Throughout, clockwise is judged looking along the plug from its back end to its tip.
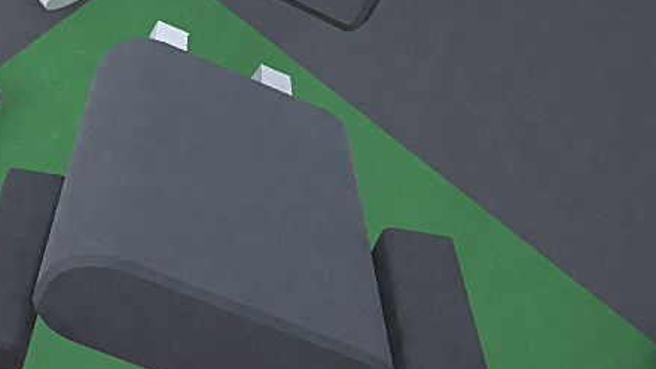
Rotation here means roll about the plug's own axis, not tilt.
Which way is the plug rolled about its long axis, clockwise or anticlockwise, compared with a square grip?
Clockwise
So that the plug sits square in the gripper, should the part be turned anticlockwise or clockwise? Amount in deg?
Anticlockwise, 20°
